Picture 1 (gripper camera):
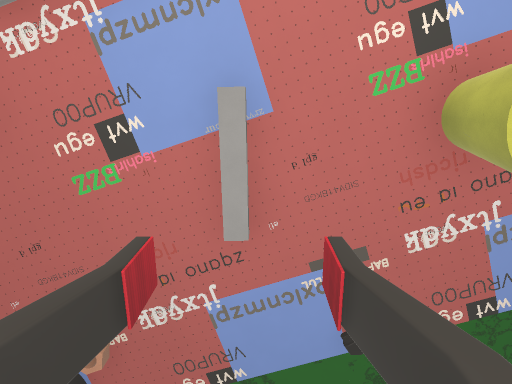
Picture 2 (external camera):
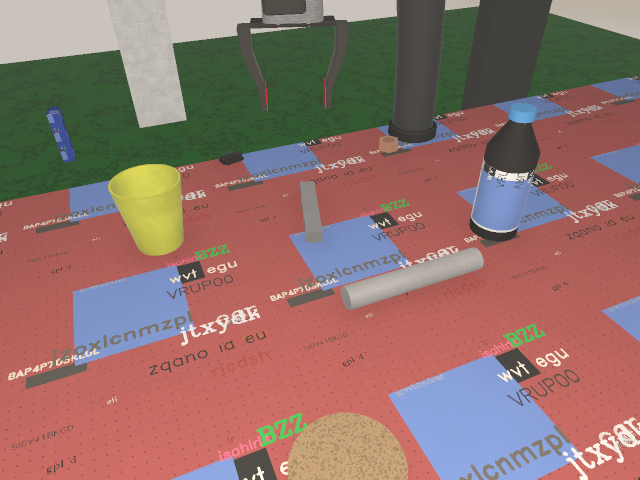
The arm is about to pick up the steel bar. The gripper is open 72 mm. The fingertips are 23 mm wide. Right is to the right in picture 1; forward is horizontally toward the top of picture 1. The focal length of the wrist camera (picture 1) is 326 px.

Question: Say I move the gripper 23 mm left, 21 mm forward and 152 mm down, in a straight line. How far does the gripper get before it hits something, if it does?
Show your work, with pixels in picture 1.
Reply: Path of the gripper's tip: [239, 261] to [223, 158]
Height above the table: 161 mm to 9 mm
Nothing is in the way.
Answer: All the way

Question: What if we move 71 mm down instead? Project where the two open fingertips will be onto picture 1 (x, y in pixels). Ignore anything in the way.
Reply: [190, 210] and [303, 210]

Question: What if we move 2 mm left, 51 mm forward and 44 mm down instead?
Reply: [170, 133] and [308, 132]

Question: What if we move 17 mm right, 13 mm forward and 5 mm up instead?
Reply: [192, 236] and [370, 236]

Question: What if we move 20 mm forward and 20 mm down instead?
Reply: [165, 203] and [317, 203]

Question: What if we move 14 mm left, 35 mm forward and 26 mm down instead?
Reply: [137, 169] and [286, 169]

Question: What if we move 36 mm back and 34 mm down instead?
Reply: [179, 291] and [308, 292]

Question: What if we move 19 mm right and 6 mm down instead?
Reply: [202, 255] and [364, 255]

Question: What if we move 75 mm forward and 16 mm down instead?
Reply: [153, 80] and [325, 78]
